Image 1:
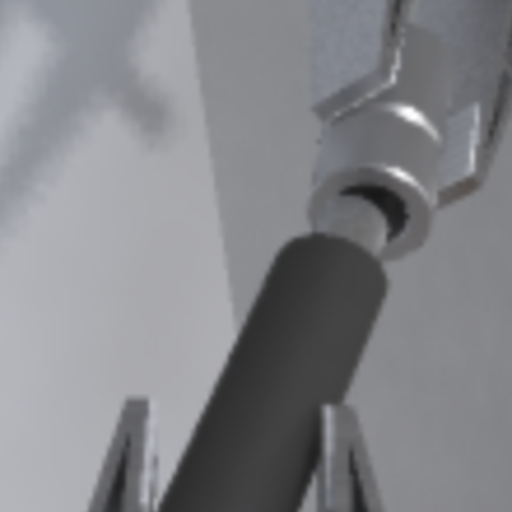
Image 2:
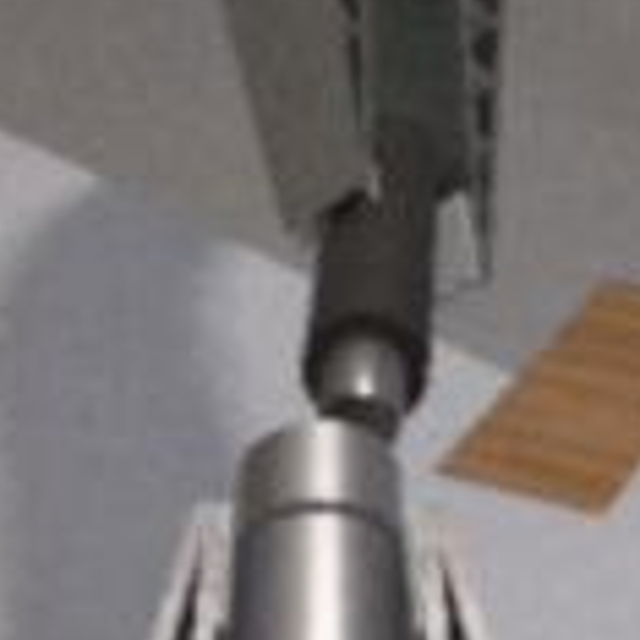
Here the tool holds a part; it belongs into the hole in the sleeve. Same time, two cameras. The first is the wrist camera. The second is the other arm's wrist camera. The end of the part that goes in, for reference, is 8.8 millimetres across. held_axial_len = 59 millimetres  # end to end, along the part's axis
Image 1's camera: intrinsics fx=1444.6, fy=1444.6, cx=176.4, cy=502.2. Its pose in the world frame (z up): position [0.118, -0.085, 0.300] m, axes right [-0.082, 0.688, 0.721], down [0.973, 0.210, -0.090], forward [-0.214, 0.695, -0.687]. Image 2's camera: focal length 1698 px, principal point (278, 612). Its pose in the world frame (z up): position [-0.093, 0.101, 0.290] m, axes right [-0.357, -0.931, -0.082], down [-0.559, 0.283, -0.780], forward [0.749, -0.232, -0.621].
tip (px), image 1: (354, 221)
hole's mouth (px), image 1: (368, 217)
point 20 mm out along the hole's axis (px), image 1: (348, 327)
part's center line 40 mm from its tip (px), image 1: (247, 467)
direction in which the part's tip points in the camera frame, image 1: [0.36, -0.78, 0.52]
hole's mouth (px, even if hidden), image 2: (319, 477)
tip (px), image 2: (359, 426)
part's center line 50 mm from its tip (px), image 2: (382, 197)
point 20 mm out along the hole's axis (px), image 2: (320, 346)
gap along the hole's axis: 5.8 mm
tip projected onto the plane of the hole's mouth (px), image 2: (360, 466)
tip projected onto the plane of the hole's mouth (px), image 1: (360, 190)

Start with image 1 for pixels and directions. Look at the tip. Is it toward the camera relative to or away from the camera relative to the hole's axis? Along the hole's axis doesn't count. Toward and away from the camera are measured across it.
toward

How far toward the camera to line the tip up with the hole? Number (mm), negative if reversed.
-4.0

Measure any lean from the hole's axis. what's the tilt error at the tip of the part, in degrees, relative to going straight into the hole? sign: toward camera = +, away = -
+3.4°

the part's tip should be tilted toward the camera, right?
no

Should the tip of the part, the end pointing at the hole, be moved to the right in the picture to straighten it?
No

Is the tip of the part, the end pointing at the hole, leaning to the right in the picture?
Yes

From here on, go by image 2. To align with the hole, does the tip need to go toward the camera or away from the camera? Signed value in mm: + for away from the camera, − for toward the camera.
1.5

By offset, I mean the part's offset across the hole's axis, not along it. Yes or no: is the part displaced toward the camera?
Yes

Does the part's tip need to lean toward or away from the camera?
It needs to lean away from the camera.

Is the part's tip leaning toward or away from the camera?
It's leaning toward the camera.
